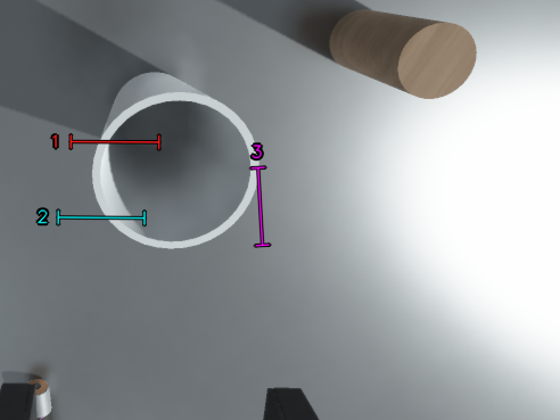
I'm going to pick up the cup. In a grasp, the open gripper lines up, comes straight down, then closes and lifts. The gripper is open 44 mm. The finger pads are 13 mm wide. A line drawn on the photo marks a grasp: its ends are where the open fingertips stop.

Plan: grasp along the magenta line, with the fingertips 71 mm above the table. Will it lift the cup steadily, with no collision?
No.
